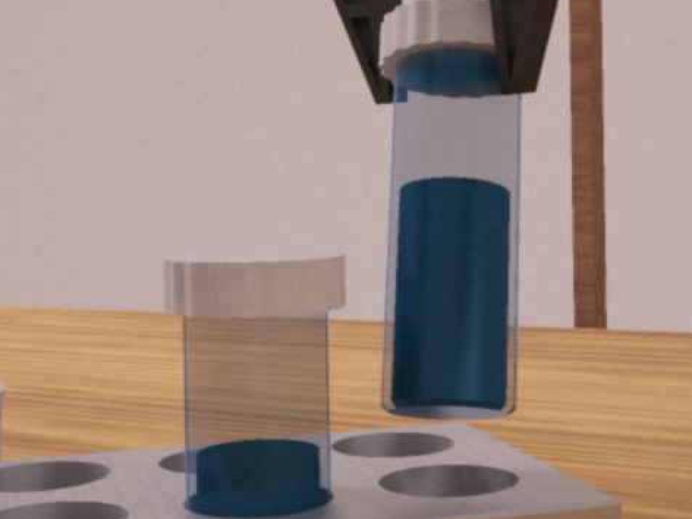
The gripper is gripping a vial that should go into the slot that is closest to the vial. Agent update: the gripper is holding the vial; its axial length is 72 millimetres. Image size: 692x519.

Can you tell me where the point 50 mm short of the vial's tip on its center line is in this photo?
[456, 139]
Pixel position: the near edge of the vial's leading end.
[449, 406]
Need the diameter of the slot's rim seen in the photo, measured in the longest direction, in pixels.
140 px
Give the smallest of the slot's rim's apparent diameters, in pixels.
33 px
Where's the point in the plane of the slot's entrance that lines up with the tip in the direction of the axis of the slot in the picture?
[449, 480]
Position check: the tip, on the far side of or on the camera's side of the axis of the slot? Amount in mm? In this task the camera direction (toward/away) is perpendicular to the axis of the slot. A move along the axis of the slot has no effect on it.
0.0 mm
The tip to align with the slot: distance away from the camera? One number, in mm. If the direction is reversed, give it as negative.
0.0
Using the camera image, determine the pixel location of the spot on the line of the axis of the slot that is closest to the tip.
[447, 413]
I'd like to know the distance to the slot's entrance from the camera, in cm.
23.4 cm
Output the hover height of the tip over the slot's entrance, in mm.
11.6 mm
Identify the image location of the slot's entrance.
[448, 480]
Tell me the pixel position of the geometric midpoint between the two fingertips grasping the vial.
[452, 98]
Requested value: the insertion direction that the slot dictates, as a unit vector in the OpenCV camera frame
[0.02, 1.00, 0.01]
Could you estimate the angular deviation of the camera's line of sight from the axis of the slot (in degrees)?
76.9°
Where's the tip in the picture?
[448, 413]
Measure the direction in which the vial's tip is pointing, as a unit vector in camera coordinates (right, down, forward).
[-0.03, 0.96, -0.27]
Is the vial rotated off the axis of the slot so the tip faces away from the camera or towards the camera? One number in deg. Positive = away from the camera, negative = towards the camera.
-16.7
